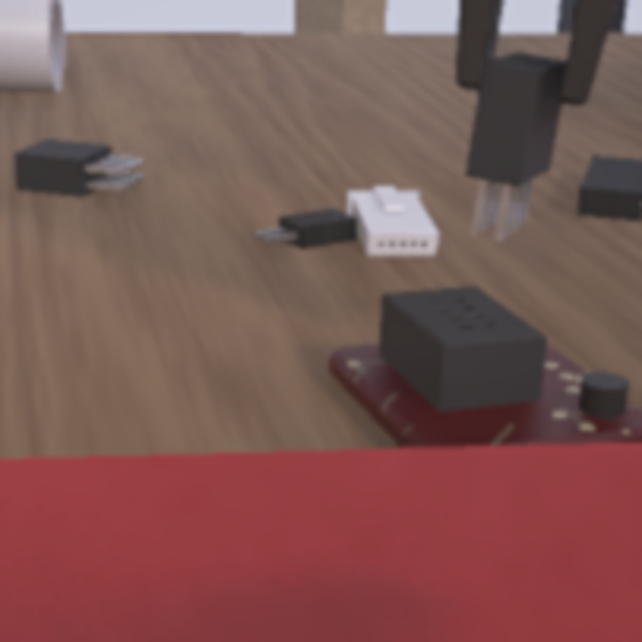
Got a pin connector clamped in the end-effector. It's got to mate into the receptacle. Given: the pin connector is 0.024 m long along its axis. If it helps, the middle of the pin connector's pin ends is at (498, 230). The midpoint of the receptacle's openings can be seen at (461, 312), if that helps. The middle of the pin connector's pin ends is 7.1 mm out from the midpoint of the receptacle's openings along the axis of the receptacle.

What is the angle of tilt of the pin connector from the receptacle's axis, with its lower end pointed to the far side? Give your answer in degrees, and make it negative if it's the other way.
-1

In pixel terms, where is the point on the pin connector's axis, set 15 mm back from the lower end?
(516, 127)

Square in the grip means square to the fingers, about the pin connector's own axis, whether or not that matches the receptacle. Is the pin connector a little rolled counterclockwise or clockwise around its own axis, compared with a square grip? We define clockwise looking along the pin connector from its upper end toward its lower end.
clockwise

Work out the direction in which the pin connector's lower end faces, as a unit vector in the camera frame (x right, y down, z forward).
[-0.12, 0.91, 0.40]

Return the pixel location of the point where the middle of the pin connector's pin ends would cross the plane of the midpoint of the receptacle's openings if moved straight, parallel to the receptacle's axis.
(494, 277)

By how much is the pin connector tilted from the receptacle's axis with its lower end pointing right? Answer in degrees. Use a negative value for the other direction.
-5

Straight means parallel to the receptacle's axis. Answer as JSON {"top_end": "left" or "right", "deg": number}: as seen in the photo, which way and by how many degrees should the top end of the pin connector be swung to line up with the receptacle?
{"top_end": "left", "deg": 5}

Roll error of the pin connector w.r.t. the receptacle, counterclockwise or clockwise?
clockwise

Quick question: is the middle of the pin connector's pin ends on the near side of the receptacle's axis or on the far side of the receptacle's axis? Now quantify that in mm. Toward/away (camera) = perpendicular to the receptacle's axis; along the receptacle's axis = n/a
17.4 mm to the far side

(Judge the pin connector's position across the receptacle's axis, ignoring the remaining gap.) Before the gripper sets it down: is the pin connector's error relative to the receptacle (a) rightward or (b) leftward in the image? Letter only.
a

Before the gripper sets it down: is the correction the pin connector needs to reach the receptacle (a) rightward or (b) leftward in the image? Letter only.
b

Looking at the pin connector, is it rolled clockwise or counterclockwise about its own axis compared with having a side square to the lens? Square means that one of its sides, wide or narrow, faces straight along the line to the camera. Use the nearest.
clockwise
